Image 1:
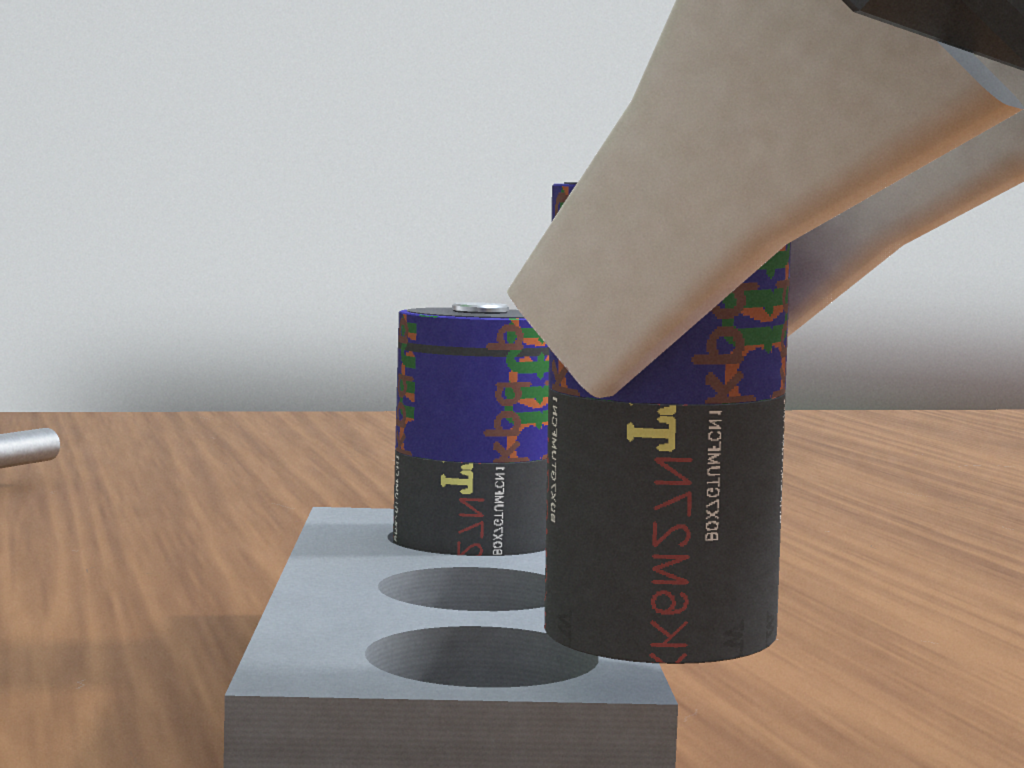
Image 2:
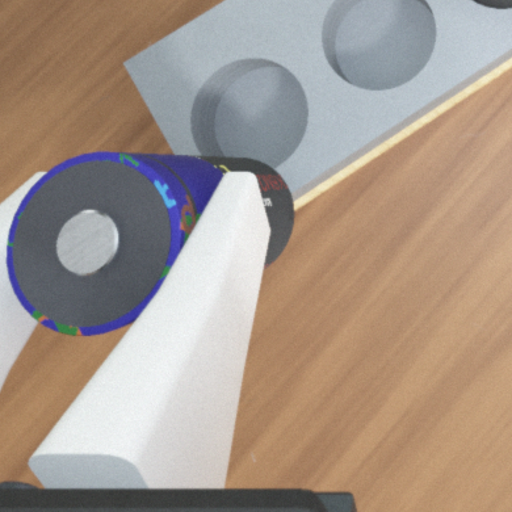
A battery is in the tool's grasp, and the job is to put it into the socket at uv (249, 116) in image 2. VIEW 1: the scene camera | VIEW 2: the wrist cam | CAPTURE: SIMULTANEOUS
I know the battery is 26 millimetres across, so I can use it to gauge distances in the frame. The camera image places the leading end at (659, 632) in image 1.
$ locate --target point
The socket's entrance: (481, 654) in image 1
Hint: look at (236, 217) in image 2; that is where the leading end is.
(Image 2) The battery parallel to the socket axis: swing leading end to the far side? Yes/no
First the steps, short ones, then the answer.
If it were straight, the battery would be seen about 21° from end-on
It's seen about 23° from end-on
Its rear end leans 23 - 21 = 2° to the far side, so its leading end points to the near side
Answer: Yes
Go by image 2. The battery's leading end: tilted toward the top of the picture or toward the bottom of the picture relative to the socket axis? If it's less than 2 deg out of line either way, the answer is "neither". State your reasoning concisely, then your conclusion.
Leading end at (236, 217)
50 mm back along its center line: (91, 241)
If it were straight, that would be at (102, 242)
The difference has a component of 0.0 px toward the bottom of the picture
At about 7.2 px/mm, that's 0.0 / 7.2 = 0.0 mm
Its rear end leans asin(0.0 / 50) = 0° that way
Answer: neither
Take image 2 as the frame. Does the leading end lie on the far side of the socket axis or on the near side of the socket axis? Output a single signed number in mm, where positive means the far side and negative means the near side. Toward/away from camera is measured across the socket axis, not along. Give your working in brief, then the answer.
Image 2: leading end at (236, 217), socket at (249, 116)
Image 1: leading end at (659, 632), socket at (481, 654)
Let g be the gap along the axis, d the offset away from image 2's camera, and s the offset downward in image 2
s ≈ 22.7 mm
In image 2 it looks -3.2 mm out along the axis: 0.36 g + 0.92 d - 0.18 s = -3.2
In image 1 it looks 3.1 mm out along the axis: 0.97 g - 0.22 d - 0.14 s = 3.1
Solving: g = 6.1 mm, d = -1.4 mm
Answer: -1.4
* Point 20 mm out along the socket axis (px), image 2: (213, 108)
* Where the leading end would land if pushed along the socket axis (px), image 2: (247, 215)
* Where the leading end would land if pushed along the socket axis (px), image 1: (657, 685)
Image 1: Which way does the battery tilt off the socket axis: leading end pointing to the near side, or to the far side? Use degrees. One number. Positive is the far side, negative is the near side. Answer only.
+2
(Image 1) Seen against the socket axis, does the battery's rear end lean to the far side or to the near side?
Near side
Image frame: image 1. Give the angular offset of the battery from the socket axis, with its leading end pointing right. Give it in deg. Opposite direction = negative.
+1
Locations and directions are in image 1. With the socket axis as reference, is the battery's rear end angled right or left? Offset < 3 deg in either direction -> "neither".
neither
